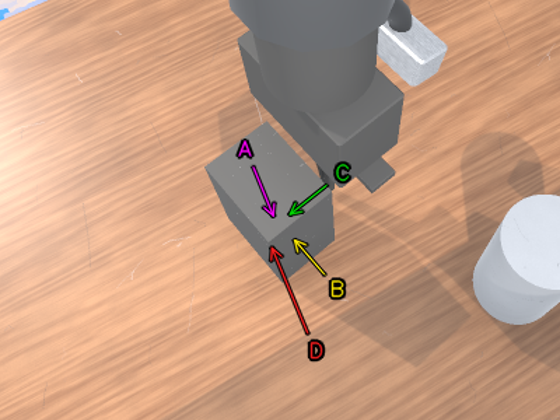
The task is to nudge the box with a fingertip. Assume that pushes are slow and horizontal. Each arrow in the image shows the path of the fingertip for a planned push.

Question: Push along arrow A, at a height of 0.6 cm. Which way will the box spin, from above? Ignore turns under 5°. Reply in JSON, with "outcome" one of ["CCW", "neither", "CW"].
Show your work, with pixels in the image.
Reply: The push goes from (253, 166) to (273, 215).
In the image, it goes mostly down.
The center of mass is at (275, 206). Projected to the push's height, it's at (280, 226).
The push's line passes through the center of mass.
Pushing down, through the center of mass, slides it with almost no turn.
Answer: {"outcome": "neither"}
